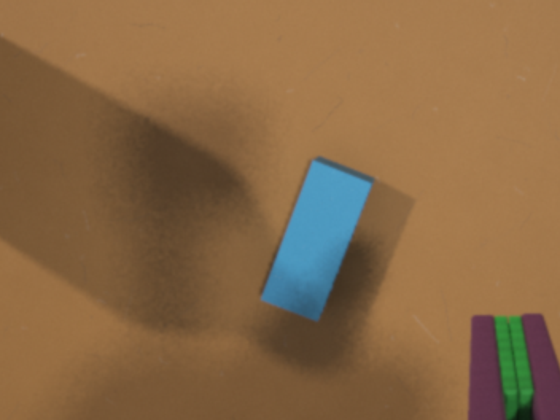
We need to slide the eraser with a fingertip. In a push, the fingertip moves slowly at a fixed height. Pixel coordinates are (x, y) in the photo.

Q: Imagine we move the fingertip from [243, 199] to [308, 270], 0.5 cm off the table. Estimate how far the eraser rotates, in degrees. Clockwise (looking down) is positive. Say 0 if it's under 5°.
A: -33
